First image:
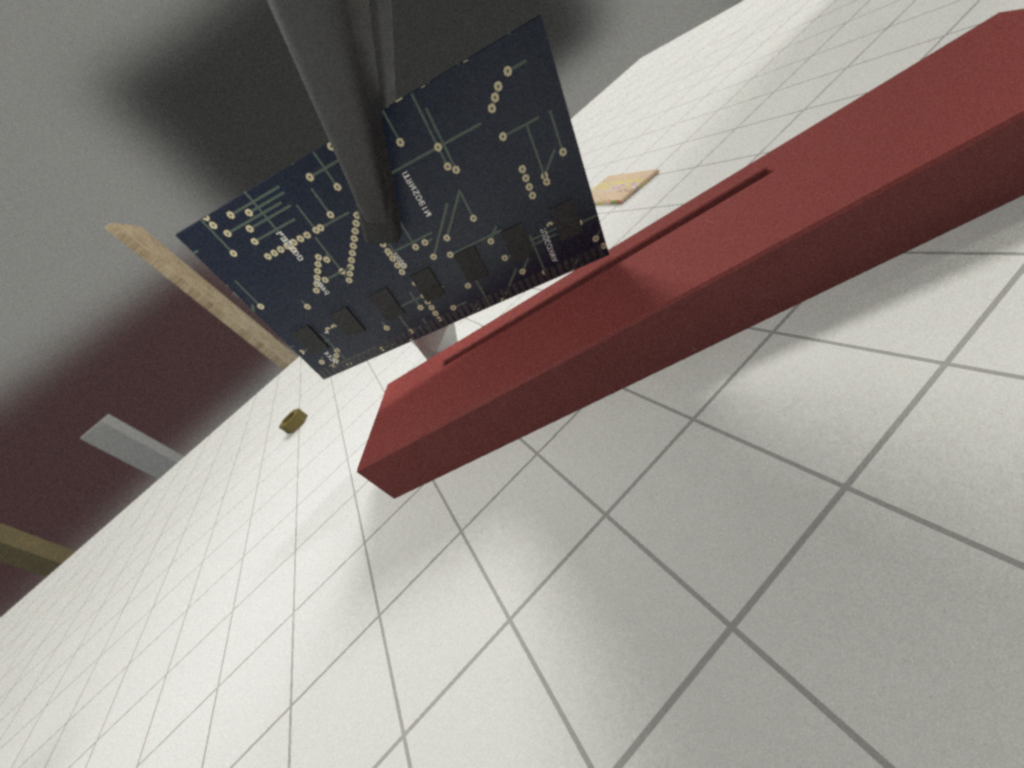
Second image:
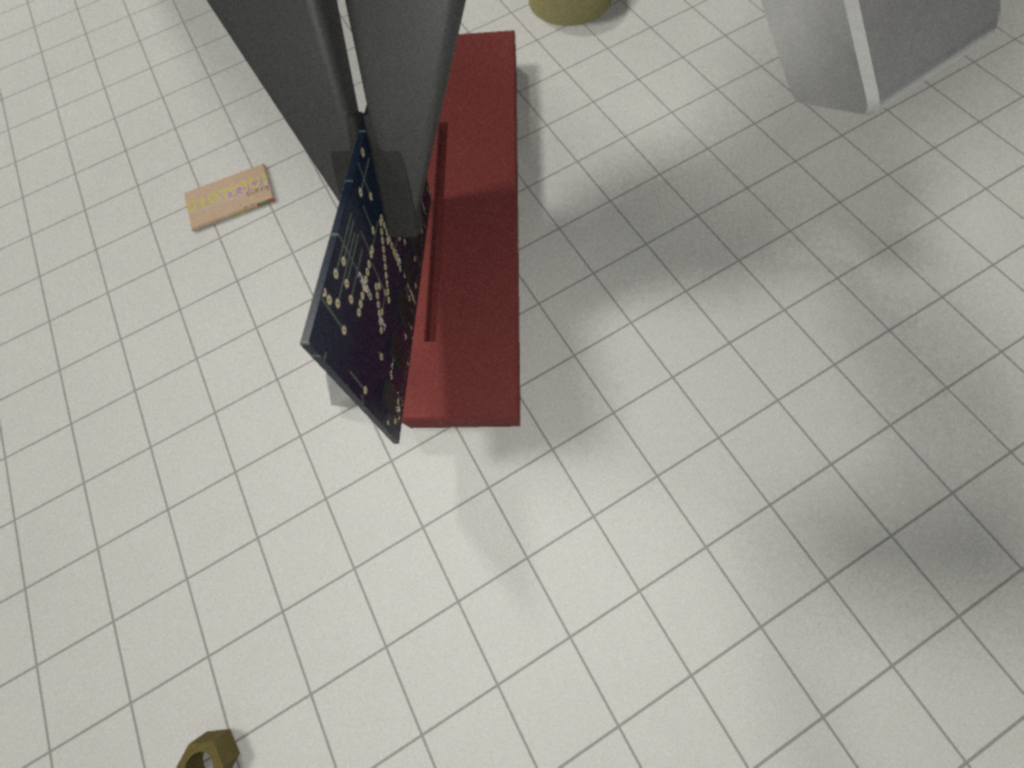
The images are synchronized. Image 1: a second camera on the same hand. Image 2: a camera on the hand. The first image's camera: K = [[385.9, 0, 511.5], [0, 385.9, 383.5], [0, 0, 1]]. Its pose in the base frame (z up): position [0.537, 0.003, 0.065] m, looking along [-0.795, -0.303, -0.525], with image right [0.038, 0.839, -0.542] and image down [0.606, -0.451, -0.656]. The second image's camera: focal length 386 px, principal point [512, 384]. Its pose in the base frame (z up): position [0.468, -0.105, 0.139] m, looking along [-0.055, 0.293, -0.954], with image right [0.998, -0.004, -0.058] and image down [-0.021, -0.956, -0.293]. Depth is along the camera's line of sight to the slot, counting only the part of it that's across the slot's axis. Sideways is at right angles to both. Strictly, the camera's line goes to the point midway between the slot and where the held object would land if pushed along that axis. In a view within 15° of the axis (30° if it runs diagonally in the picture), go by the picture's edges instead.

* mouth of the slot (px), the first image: [583, 279]
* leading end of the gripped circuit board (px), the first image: [453, 322]
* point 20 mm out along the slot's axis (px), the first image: [549, 217]
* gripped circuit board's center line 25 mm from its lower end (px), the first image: [408, 250]
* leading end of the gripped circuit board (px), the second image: [415, 301]
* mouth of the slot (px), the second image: [437, 219]
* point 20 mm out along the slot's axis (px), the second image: [423, 178]
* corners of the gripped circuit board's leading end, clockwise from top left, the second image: [426, 203], [430, 203], [400, 435], [394, 435]
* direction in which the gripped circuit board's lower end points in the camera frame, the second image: [0.00, 0.43, 0.90]
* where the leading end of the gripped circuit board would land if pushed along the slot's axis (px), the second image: [422, 313]
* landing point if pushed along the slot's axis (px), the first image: [470, 342]
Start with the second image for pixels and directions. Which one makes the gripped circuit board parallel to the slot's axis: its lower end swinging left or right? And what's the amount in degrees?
right, 7°
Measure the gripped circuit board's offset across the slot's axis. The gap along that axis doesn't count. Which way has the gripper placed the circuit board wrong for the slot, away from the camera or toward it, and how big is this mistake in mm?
Toward the camera, 35.5 mm.
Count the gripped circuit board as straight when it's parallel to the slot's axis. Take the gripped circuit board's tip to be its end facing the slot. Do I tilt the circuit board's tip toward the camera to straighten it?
No.
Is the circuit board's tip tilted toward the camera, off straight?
Yes.
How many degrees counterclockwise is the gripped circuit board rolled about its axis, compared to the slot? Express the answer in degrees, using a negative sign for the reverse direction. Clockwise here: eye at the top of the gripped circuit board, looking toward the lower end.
0
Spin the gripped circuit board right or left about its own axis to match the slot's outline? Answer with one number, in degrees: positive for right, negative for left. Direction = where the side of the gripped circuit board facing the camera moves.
0
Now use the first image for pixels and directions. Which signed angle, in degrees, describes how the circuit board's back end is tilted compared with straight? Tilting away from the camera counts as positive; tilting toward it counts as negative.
-5°
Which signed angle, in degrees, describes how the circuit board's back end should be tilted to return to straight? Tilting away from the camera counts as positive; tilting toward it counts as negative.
+5°
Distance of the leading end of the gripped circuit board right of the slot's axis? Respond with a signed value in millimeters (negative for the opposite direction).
-38.6
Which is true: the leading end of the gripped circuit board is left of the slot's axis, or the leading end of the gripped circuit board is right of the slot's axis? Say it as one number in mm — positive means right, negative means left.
-38.6
